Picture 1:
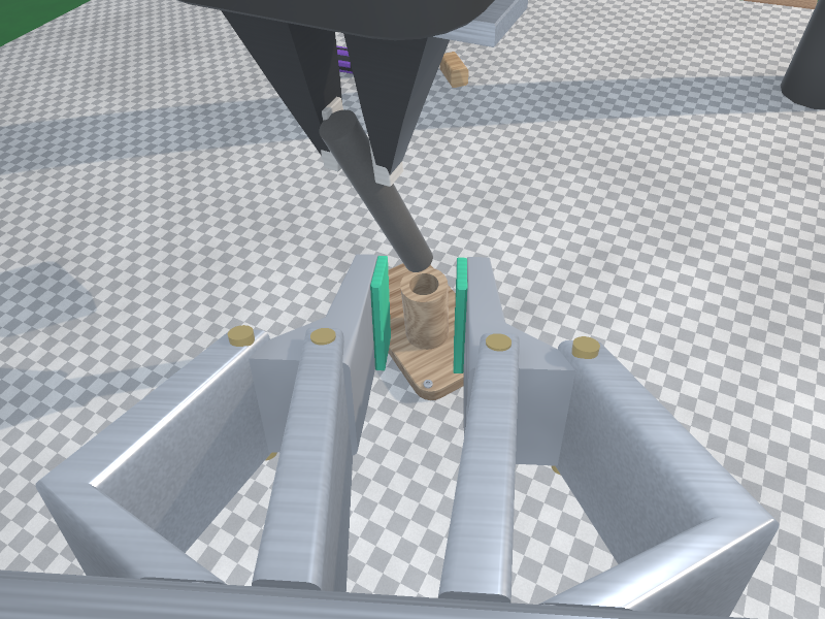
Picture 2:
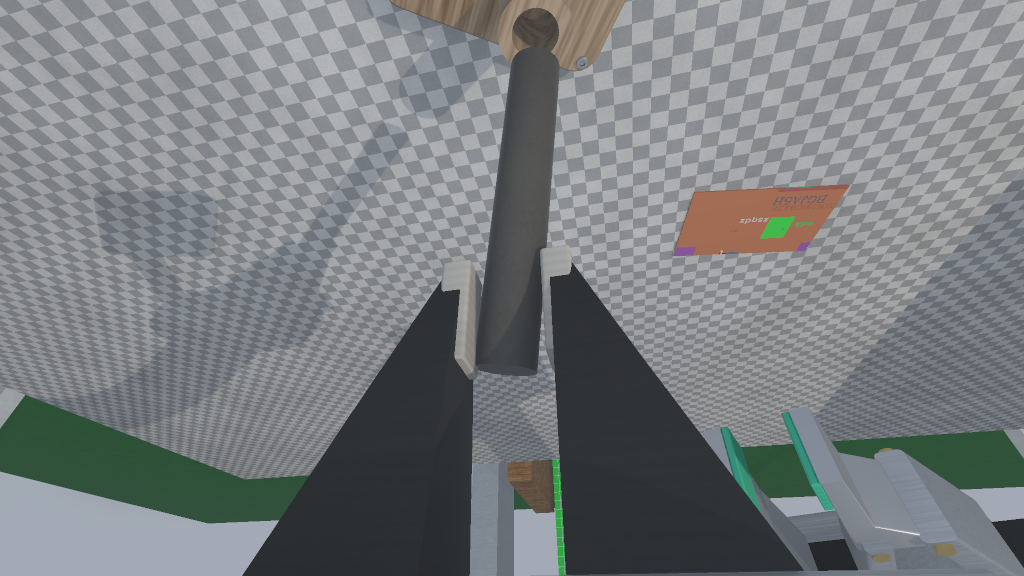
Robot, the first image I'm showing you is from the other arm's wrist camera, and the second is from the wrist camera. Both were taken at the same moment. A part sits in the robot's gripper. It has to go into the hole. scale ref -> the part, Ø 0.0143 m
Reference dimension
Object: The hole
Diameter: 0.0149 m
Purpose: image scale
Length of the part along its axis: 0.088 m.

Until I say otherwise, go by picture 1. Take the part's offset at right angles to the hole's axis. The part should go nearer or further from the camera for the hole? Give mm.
Further, 1.0 mm.

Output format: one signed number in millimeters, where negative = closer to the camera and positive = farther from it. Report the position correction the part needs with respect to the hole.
1.0
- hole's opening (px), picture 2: (535, 34)
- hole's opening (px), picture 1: (424, 284)
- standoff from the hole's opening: 18.7 mm
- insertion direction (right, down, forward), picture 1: [0.06, 0.64, 0.77]
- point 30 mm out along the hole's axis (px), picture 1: (420, 240)

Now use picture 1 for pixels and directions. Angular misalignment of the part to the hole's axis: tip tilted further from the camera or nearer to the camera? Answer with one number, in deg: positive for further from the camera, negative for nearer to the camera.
9.8

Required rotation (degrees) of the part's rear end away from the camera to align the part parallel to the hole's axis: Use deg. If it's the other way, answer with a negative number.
9.8
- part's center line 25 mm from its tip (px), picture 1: (400, 229)
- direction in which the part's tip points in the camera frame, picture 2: [0.10, -0.93, 0.35]
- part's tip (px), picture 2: (535, 68)
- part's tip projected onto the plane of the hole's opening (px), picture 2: (533, 40)
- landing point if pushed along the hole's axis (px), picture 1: (420, 285)
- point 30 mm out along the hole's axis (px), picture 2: (539, 80)
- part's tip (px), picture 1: (418, 259)

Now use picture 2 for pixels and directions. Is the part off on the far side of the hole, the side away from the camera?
Yes

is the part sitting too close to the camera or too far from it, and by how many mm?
too far from the camera, 1.8 mm
